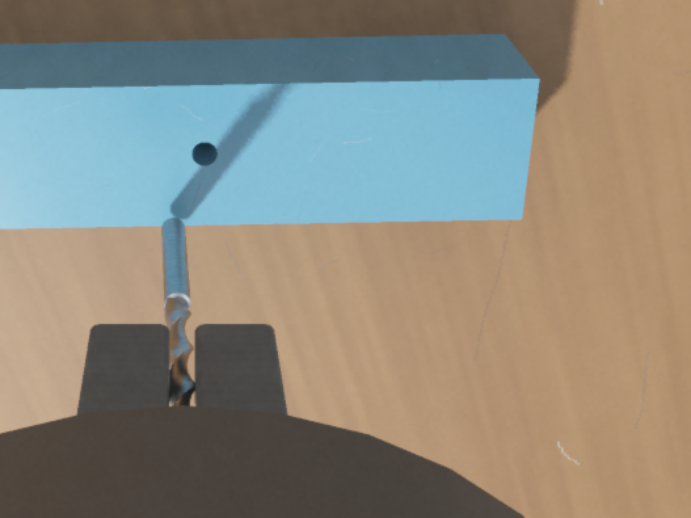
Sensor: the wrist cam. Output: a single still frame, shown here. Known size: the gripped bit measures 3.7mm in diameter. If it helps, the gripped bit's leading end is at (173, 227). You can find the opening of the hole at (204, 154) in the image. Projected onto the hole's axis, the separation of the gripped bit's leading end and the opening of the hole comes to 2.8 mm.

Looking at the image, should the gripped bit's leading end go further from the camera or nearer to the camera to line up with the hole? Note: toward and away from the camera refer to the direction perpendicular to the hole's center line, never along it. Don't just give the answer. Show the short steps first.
Leading end at (173, 227), hole at (204, 154)
Gap along the axis ≈ 2.8 mm
Pushed straight in, it lands at (173, 220)
Its miss has a component of 66.1 px further from the camera
Scale that way ≈ 6.01 px/mm
Offset = 66.1 / 6.01 = 11.0 mm
Answer: nearer
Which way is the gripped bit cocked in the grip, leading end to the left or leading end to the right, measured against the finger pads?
left
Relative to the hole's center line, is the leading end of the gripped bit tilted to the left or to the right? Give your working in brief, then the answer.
Leading end at (173, 227)
30 mm back along its center line: (178, 322)
If it were straight, that would be at (171, 321)
The difference has a component of 7.2 px to the right
At about 7.45 px/mm, that's 7.2 / 7.45 = 1.0 mm
Its rear end leans asin(1.0 / 30) = 2° that way, so its leading end points to the left
Answer: left
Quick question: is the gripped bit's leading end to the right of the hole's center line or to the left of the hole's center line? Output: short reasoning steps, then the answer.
Leading end at (173, 227), hole at (204, 154)
Gap along the axis ≈ 2.8 mm
Pushed straight in, it lands at (173, 220)
Its miss has a component of 31.6 px to the left
Scale that way ≈ 6.47 px/mm
Offset = 31.6 / 6.47 = 4.9 mm
Answer: left
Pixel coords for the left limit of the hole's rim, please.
(191, 154)
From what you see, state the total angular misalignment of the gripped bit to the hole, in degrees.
2°
